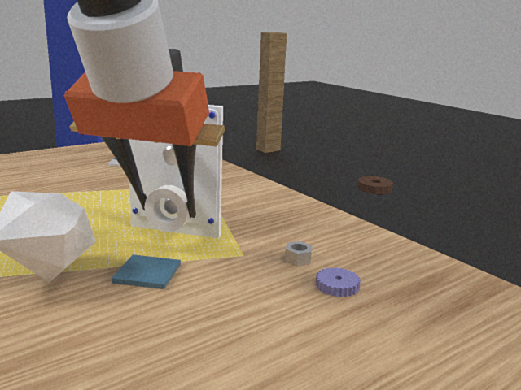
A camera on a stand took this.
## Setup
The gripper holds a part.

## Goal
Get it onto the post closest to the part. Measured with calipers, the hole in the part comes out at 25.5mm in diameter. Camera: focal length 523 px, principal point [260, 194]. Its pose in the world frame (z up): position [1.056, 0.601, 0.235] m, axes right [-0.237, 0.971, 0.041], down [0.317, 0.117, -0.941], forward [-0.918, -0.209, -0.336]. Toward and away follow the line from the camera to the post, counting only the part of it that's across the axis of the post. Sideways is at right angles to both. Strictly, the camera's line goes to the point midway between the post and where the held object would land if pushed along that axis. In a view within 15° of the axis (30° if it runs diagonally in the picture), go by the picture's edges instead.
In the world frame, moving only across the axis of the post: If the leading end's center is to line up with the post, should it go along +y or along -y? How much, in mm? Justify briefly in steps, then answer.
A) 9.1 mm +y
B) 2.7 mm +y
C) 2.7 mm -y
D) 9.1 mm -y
Move toward the bottom of the picture ≈ 0.4 mm, along [0.00, 0.70, -0.72]
Move to the far side ≈ 4.1 mm, along [0.00, -0.72, -0.70]
y: 0.4 × 0.7 + 4.1 × -0.72 = -2.7 mm
Answer: C

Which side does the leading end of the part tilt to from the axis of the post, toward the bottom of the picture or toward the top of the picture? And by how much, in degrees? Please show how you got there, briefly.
Leading end at [171, 206]
10 mm back along its center line: [166, 209]
If it were straight, that would be at [167, 209]
The difference has a component of 0.4 px toward the top of the picture
At about 1.03 px/mm, that's 0.4 / 1.03 = 0.4 mm
Its back end leans asin(0.4 / 10) = 2° that way, so its leading end points toward the bottom of the picture
Answer: down, 2°

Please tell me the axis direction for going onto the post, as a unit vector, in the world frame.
[-1.00, 0.00, 0.00]

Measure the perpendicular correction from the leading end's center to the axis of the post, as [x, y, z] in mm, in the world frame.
[0.0, -2.6, -3.2]

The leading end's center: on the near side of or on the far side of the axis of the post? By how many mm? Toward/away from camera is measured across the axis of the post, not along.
near side, 4.1 mm

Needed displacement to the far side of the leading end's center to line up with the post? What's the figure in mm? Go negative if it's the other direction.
4.1

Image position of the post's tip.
[171, 206]

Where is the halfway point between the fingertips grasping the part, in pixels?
[169, 213]

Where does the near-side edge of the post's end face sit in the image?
[176, 202]

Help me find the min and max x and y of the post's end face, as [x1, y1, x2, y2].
[164, 199, 178, 213]

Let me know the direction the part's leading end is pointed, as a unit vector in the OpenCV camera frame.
[0.25, -0.29, 0.92]

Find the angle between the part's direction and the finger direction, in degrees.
63°

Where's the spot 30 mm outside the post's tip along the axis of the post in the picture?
[159, 217]

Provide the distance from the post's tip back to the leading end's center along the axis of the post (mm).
7.2 mm

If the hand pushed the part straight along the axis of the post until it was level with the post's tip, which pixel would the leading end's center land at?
[174, 203]
